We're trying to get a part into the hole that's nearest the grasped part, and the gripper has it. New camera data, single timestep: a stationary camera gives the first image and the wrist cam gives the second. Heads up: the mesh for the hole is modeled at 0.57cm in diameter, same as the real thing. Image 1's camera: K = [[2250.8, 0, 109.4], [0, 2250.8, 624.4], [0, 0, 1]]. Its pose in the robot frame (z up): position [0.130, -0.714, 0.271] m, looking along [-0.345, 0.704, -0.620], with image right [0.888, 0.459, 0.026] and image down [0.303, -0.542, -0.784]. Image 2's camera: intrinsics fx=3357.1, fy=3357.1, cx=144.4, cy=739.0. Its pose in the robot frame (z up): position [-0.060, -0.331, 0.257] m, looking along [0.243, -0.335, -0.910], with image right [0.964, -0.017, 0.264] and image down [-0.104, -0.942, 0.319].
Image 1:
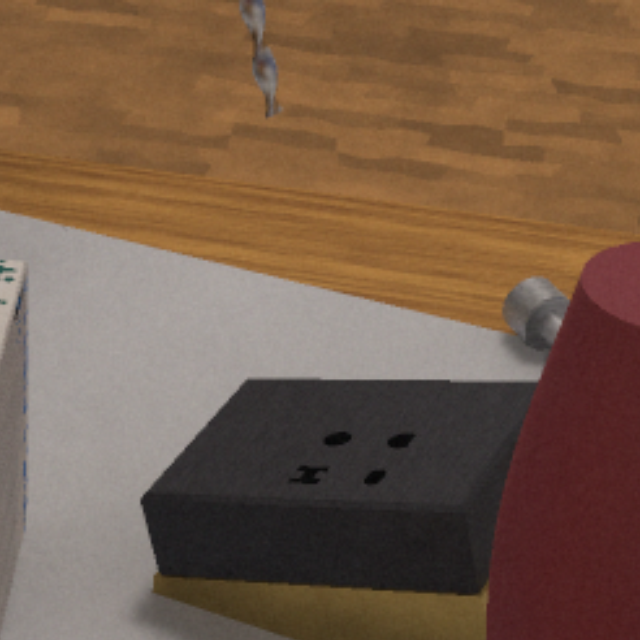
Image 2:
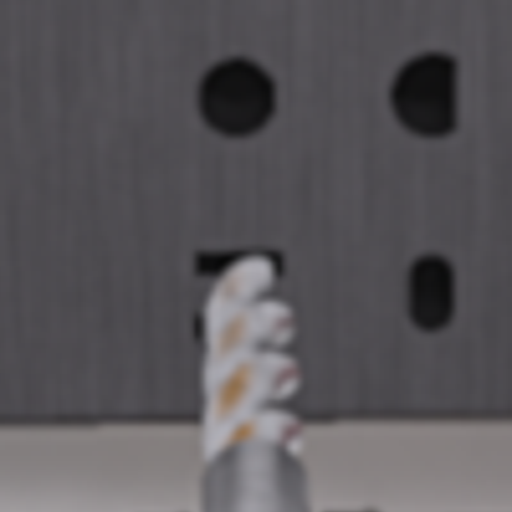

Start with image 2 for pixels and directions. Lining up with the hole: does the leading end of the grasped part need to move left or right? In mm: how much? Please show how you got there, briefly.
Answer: Leading end at (249, 298), hole at (237, 97)
Gap along the axis ≈ 66.2 mm
Pushed straight in, it lands at (245, 97)
Its miss has a component of 8.1 px right
Scale that way ≈ 14.33 px/mm
Offset = 8.1 / 14.33 = 0.6 mm
Final answer: left, 0.6 mm

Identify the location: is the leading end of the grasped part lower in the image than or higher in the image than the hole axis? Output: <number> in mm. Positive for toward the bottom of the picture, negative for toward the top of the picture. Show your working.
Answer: Leading end at (249, 298), hole at (237, 97)
Gap along the axis ≈ 66.2 mm
Pushed straight in, it lands at (245, 97)
Its miss has a component of 0.4 px toward the top of the picture
Scale that way ≈ 14.41 px/mm
Offset = 0.4 / 14.41 = 0.0 mm
Final answer: 0.0

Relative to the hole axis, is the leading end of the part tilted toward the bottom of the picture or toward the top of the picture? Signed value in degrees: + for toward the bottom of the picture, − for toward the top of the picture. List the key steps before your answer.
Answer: Leading end at (249, 298)
30 mm back along its center line: (254, 445)
If it were straight, that would be at (253, 446)
The difference has a component of 1.2 px toward the top of the picture
At about 22.69 px/mm, that's 1.2 / 22.69 = 0.1 mm
Its rear end leans asin(0.1 / 30) = 0° that way
Final answer: 0
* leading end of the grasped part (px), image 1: (273, 113)
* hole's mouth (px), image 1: (337, 439)
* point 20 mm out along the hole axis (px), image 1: (318, 345)
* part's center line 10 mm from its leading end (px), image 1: (262, 59)
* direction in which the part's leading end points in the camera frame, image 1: [0.23, 0.84, 0.49]
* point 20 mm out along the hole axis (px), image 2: (237, 146)
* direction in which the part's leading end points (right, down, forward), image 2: [0.02, -0.33, 0.94]
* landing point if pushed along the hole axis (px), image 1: (340, 439)
